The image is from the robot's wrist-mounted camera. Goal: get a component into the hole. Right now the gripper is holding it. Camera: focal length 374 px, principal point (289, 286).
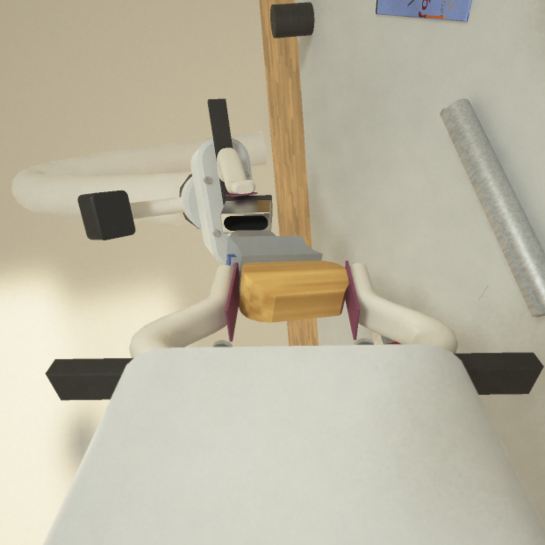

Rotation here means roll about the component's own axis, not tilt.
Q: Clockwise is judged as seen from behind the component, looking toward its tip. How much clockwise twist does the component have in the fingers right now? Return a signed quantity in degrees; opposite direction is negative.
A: 10
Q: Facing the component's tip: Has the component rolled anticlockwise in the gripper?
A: Yes
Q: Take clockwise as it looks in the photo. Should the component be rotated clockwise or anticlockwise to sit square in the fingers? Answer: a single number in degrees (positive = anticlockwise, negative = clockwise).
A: 10
